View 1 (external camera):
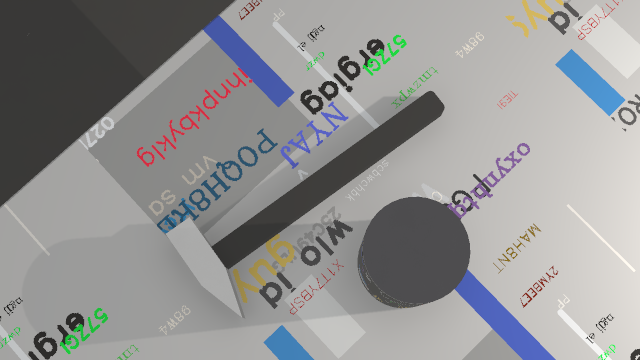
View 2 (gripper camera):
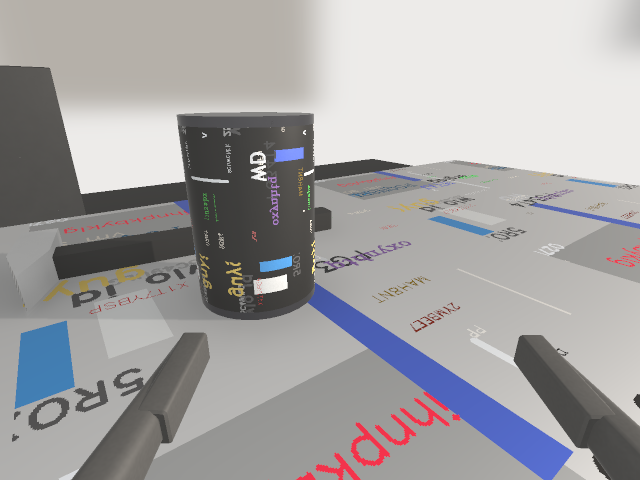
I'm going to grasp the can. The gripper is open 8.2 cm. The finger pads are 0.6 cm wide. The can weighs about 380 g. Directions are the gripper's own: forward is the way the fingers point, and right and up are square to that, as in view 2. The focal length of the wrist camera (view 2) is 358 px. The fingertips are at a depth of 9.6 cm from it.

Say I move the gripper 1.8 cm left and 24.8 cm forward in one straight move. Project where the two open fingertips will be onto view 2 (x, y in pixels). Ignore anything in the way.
(271, 173) and (360, 173)

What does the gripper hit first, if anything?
The can
